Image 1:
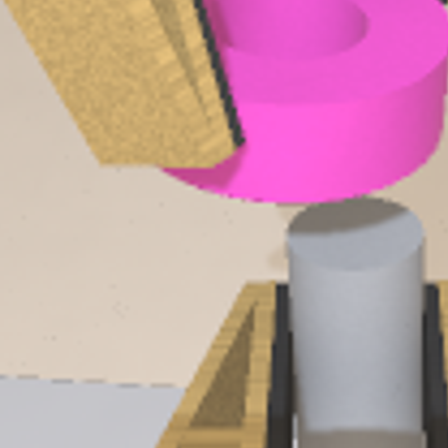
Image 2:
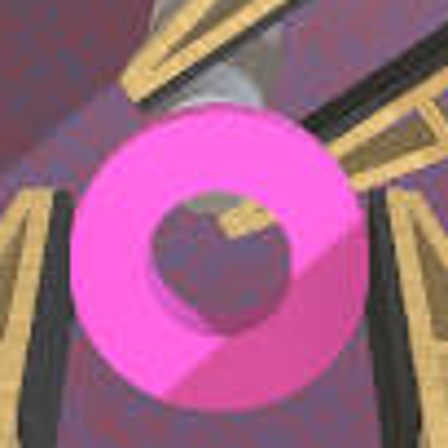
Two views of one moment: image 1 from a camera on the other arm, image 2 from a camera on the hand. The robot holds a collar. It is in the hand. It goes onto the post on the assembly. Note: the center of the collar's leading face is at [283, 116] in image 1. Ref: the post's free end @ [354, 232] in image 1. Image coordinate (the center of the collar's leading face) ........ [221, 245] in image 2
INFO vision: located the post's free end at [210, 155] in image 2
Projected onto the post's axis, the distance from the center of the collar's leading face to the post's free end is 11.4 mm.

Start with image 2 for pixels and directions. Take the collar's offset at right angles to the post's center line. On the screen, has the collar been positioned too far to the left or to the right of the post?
It has been positioned too far to the right.

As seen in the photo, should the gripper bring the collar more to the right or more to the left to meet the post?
It should bring it more to the left.

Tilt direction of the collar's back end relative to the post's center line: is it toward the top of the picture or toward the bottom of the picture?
Up

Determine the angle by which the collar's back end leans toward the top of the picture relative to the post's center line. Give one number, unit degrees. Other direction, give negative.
+5

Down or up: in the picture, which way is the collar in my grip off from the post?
down

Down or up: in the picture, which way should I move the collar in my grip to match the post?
up

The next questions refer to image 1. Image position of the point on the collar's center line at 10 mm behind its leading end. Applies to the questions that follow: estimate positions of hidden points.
[286, 22]

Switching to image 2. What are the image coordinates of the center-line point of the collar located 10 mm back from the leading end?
[219, 264]

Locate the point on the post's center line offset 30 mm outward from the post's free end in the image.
[208, 226]

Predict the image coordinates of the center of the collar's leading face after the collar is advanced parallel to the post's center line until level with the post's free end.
[221, 217]

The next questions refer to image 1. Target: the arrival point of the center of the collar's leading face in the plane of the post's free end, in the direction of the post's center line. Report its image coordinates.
[288, 216]

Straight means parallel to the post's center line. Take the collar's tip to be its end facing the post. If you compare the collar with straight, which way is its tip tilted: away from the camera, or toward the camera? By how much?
Away from the camera, 2 degrees

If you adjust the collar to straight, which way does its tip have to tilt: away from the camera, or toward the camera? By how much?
Toward the camera, 2 degrees

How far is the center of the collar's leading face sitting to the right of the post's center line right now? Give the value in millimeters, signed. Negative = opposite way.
-7

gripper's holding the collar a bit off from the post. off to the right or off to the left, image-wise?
to the left

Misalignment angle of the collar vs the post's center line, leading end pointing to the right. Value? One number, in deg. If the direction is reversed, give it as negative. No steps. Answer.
-5

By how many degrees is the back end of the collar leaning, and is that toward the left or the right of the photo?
5°, toward the right.
